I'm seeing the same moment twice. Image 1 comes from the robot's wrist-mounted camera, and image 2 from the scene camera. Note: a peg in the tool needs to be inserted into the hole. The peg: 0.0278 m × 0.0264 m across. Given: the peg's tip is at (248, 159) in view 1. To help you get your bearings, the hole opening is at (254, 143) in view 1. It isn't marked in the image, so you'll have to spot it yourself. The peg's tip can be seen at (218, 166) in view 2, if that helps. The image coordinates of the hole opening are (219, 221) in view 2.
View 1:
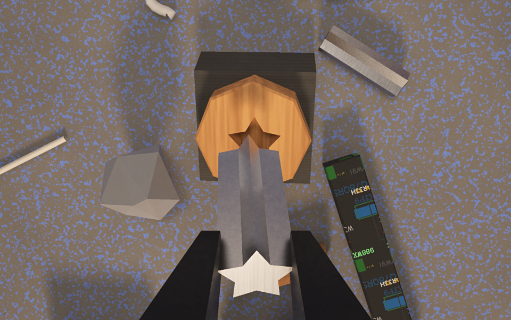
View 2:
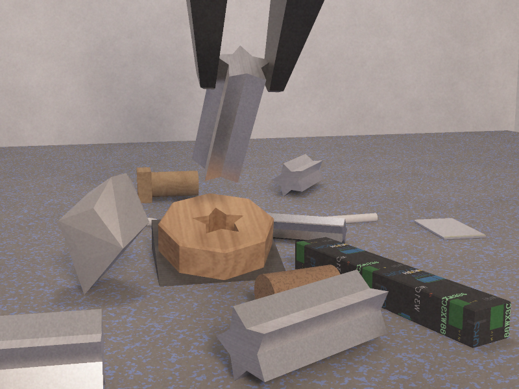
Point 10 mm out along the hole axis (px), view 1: (253, 150)
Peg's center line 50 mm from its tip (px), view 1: (254, 243)
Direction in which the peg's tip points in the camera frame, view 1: [-0.05, -0.64, 0.77]
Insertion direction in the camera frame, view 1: [0.06, -0.39, 0.92]
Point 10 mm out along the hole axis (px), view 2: (219, 204)
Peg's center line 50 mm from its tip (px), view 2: (237, 89)
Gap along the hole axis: 31.1 mm
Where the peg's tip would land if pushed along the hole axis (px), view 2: (217, 217)
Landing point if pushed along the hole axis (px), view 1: (253, 137)

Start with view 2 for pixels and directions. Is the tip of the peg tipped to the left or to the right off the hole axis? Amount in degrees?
Left, 9°

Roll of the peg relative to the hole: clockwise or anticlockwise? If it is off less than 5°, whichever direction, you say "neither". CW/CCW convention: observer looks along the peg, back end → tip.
neither

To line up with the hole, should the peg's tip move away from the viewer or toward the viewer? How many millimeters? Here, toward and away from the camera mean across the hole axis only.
Toward, 3.4 mm

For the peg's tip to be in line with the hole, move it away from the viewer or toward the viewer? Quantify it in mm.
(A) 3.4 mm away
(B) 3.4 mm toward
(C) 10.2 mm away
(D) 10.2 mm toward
B

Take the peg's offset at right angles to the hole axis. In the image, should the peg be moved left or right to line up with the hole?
Right

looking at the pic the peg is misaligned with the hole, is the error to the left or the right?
to the left

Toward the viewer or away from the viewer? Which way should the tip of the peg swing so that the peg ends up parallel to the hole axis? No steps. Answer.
Toward

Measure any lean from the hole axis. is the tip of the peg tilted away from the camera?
yes
